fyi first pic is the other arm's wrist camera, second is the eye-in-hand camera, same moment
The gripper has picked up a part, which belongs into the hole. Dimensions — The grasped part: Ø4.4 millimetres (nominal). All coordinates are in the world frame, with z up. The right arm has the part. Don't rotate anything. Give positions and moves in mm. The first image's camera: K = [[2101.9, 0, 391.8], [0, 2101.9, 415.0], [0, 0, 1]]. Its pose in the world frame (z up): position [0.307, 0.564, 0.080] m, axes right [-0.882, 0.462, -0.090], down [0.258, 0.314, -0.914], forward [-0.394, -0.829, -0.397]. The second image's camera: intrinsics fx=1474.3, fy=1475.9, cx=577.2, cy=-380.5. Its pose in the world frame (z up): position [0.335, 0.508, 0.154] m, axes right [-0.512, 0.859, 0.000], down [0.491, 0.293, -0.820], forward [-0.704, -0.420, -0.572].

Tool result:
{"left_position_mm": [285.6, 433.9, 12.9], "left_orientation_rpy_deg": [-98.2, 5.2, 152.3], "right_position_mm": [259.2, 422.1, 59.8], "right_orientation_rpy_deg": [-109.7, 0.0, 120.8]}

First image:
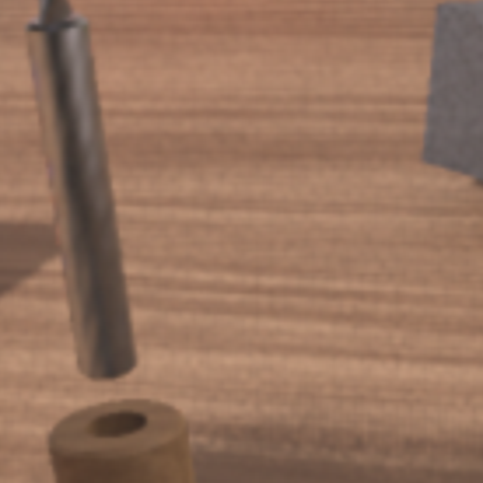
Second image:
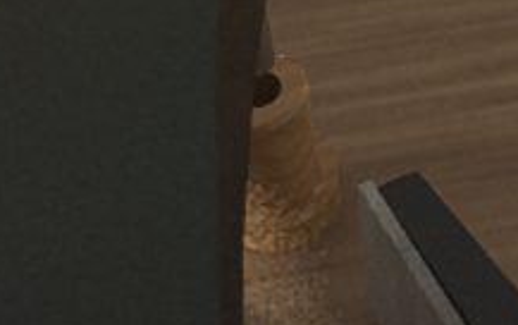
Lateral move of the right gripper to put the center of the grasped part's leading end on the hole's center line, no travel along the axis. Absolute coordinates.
[259.3, 422.2, 59.8]

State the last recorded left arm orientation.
[-98.2, 5.2, 152.3]
